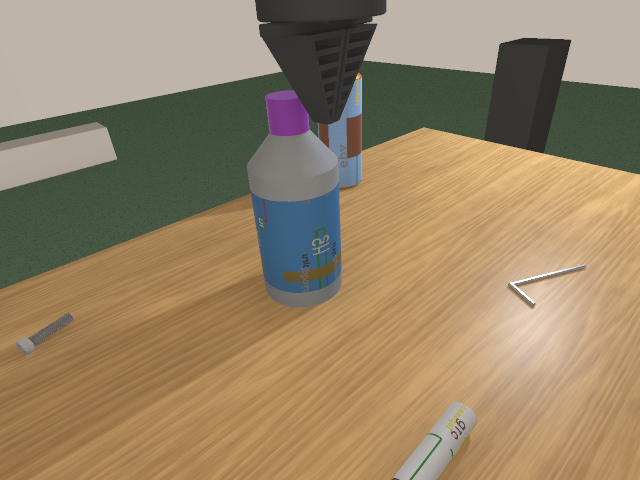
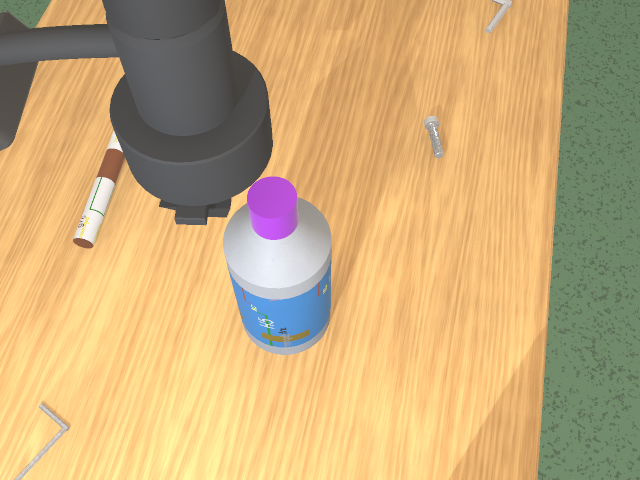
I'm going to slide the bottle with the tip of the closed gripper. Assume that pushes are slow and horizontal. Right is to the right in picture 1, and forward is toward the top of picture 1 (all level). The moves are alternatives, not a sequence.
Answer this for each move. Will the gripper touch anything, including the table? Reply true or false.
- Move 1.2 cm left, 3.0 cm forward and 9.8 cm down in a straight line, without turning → true
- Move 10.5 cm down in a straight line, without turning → true
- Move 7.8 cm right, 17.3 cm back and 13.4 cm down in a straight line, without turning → false
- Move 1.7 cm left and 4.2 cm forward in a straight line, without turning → true
